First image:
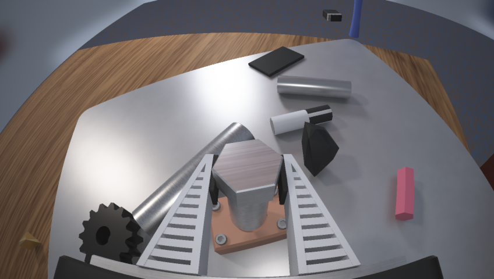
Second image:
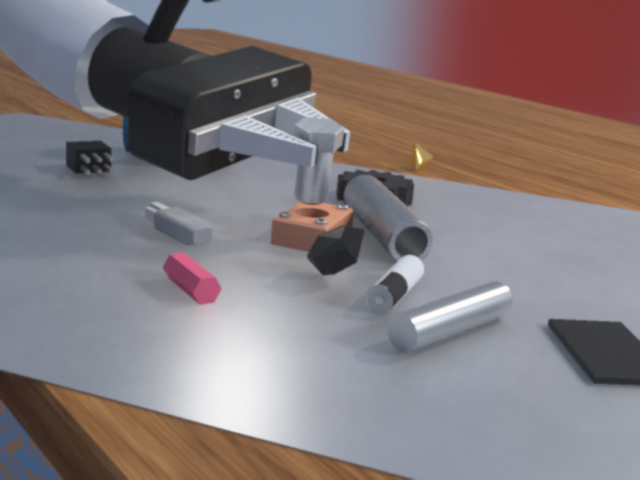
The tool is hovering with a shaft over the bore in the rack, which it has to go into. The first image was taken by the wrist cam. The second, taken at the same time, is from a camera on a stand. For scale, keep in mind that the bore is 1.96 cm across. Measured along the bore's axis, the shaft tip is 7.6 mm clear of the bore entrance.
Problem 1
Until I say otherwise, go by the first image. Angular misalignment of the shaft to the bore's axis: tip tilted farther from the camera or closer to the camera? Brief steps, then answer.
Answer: Tip at x=248, y=215
30 mm back along its center line: x=248, y=185
If it were straight, that would be at x=239, y=193
The difference has a component of 5.5 px farther from the camera
At about 2.11 px/mm, that's 5.5 / 2.11 = 2.6 mm
Its top leans asin(2.6 / 30) = 5° that way, so its tip points closer to the camera
So: Closer

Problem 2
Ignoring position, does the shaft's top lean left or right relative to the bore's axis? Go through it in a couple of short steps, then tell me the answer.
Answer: Tip at x=248, y=215
30 mm back along its center line: x=248, y=185
If it were straight, that would be at x=239, y=193
The difference has a component of 10.7 px right
At about 2.38 px/mm, that's 10.7 / 2.38 = 4.5 mm
Its top leans asin(4.5 / 30) = 9° that way, so its tip points left
So: Right

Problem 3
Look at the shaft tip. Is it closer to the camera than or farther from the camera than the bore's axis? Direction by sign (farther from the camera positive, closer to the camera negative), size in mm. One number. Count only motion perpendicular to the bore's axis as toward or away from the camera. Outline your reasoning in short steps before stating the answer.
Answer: The first image: tip at x=248, y=215, bore at x=250, y=216
The second image: tip at x=310, y=199, bore at x=312, y=212
Let g be the gap along the axis, d the offset away from the first image's camera, and s the offset to the right in the first image
s ≈ -0.8 mm
In the first image it looks 0.5 mm out along the axis: 0.33 g + 0.94 d + 0.01 s = 0.5
In the second image it looks 7.6 mm out along the axis: 0.96 g - 0.08 d - 0.28 s = 7.6
Solving: g = 7.5 mm, d = -2.1 mm
So: -2.1
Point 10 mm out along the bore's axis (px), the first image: x=248, y=210
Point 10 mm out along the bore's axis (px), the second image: x=313, y=195
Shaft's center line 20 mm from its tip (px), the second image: x=314, y=167
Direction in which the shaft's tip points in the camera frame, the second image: [-0.12, 0.88, 0.46]
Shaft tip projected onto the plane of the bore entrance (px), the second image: x=309, y=211
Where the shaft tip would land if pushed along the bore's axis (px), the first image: x=249, y=220
